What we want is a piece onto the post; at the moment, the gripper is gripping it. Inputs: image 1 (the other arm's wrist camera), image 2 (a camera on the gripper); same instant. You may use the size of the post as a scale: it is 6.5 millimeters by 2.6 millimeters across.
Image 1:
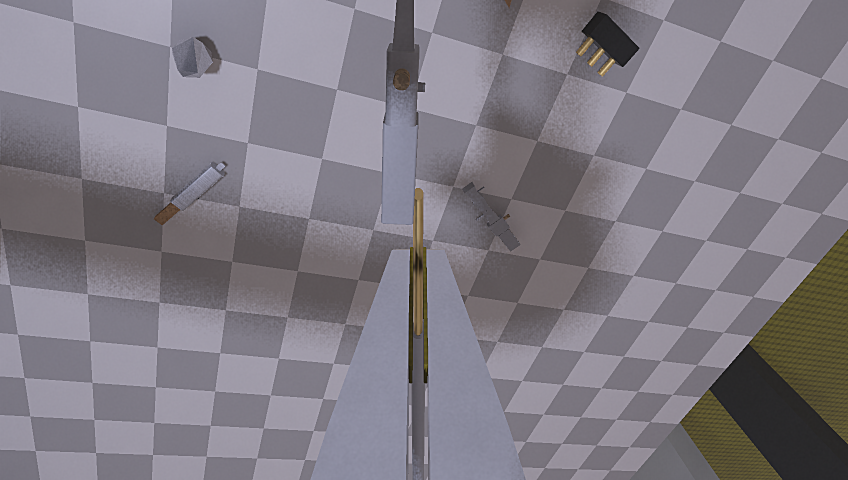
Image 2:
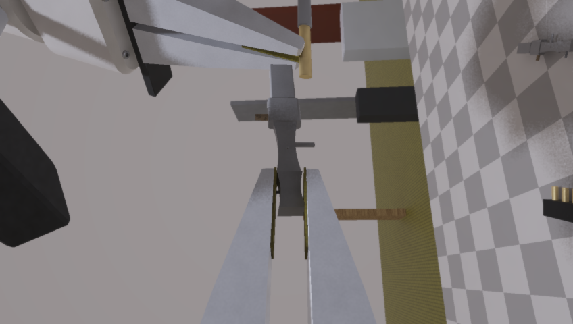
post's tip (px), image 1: (418, 193)
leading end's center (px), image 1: (397, 214)
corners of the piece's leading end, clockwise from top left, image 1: (383, 203), (413, 205), (413, 225), (380, 224)
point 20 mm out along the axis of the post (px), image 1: (418, 114)
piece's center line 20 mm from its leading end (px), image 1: (401, 124)
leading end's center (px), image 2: (280, 69)
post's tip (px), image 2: (305, 76)
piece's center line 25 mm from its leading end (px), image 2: (283, 108)
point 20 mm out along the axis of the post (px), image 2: (306, 104)
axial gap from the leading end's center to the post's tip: 1.7 mm
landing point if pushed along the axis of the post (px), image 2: (280, 67)
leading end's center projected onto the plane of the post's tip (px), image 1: (398, 220)
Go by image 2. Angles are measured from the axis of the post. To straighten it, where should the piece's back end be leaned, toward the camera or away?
It should be leaned toward the camera.
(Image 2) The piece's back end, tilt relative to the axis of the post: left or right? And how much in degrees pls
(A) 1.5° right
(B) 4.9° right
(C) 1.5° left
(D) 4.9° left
B
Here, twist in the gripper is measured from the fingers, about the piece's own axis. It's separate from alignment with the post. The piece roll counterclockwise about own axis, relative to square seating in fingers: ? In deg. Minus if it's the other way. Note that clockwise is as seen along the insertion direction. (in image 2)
-5.3
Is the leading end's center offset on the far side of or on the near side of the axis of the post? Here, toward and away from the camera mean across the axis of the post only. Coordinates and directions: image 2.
near side
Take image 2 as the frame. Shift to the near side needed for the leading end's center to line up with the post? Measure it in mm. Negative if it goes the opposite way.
-5.7
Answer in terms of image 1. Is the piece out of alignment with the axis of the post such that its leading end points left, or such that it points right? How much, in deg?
3.1° left
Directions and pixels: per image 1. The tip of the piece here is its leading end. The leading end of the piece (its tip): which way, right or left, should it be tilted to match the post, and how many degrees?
Right, 3.1°
